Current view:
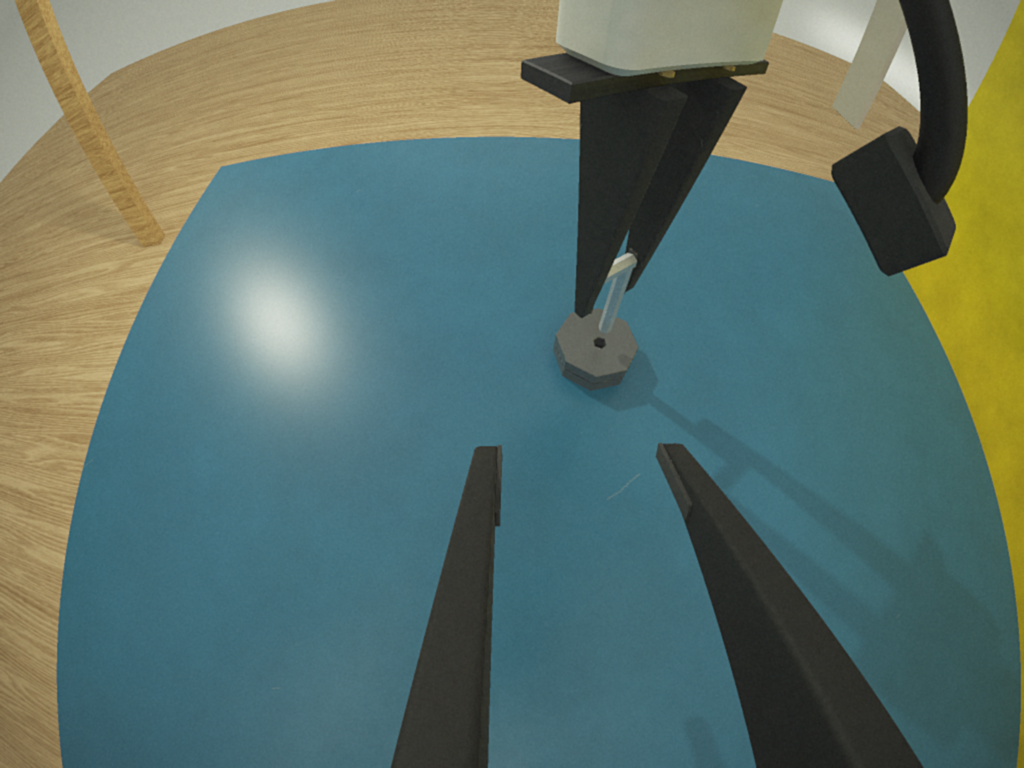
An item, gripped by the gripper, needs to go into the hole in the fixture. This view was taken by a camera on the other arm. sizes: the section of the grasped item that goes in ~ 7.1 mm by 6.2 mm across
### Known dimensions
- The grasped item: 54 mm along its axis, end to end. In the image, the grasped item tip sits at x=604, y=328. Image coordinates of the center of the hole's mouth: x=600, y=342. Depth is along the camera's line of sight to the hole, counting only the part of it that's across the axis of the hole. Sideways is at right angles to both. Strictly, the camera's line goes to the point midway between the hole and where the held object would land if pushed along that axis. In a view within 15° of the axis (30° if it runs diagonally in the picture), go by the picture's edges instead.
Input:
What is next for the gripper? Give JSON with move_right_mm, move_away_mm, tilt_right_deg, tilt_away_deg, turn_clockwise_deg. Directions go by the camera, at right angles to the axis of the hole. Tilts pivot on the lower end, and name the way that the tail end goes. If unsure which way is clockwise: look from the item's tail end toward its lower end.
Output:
{"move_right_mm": 0.1, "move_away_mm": 0.0, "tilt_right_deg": 0, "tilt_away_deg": 0, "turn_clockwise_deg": 0}
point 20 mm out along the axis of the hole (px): x=607, y=321
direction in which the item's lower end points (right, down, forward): [-0.03, 0.49, 0.87]
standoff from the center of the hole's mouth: 12.9 mm
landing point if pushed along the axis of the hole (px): x=600, y=342
